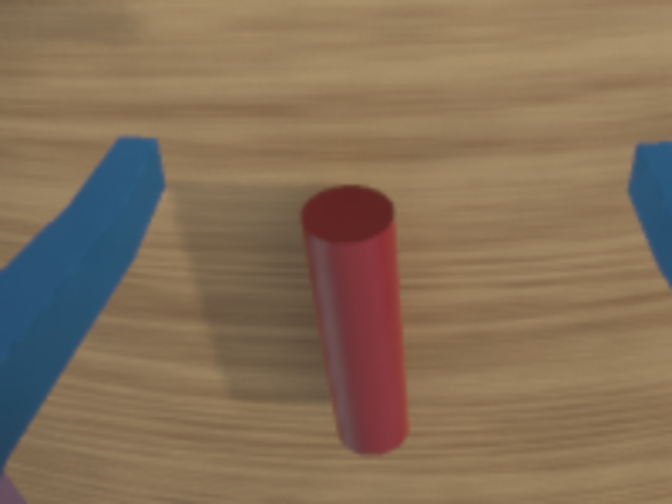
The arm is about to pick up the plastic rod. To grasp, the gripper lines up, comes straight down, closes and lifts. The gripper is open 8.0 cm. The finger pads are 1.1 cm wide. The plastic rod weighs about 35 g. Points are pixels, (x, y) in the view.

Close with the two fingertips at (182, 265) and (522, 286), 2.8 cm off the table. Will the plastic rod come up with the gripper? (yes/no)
no
